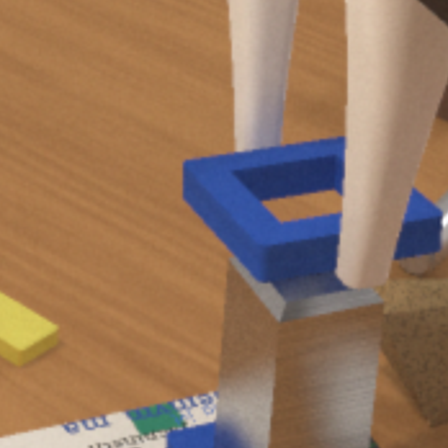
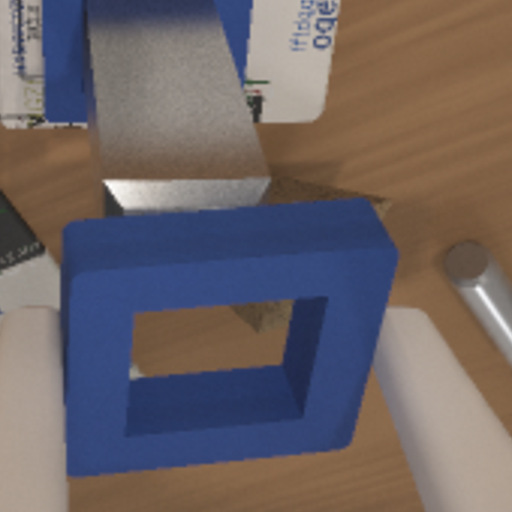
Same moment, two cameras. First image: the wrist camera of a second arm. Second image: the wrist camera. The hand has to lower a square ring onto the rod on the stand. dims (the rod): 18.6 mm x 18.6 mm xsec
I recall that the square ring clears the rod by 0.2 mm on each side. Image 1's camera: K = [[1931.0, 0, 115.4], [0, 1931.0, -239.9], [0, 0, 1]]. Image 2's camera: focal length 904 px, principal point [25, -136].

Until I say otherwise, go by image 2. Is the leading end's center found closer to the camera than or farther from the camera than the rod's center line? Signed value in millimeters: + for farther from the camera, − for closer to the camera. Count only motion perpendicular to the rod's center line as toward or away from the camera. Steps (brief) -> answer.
Image 2: leading end at [205, 314], rod at [186, 253]
Image 1: leading end at [308, 223], rod at [306, 268]
Let g be the gap along the axis, d the offset away from image 2's camera, and s the offset to the right in image 2
s ≈ 0.8 mm
In image 2 it looks 6.1 mm out along the axis: 0.77 g + 0.64 d = 6.1
In image 1 it looks -0.4 mm across the axis (right is positive): 0.75 d - 0.66 s = -0.4
Solving: g = 7.8 mm, d = 0.2 mm
Answer: 0.2
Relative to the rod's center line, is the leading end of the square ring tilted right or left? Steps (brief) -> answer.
Leading end at [205, 314]
10 mm back along its center line: [234, 405]
If it were straight, that would be at [224, 406]
The difference has a component of 10.1 px right
At about 10.46 px/mm, that's 10.1 / 10.46 = 1.0 mm
Its tail end leans asin(1.0 / 10) = 6° that way, so its leading end points left
Answer: left
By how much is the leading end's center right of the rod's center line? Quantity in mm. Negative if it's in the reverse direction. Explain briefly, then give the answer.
Leading end at [205, 314], rod at [186, 253]
Gap along the axis ≈ 7.8 mm
Pushed straight on, it lands at [193, 253]
Its miss has a component of 6.9 px right
Scale that way ≈ 8.82 px/mm
Offset = 6.9 / 8.82 = 0.8 mm
Answer: 0.8
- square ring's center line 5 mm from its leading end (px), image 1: [309, 194]
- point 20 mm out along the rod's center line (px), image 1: [316, 158]
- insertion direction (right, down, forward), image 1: [-0.05, 0.95, 0.31]
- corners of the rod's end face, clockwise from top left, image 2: [123, 208], [256, 205], [245, 295], [121, 298]
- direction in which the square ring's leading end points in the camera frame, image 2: [-0.10, -0.44, 0.89]
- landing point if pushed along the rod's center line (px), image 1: [304, 266]
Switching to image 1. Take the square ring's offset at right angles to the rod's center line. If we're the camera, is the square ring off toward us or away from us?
away from us
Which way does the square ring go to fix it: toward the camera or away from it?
Toward the camera, 0.7 mm.
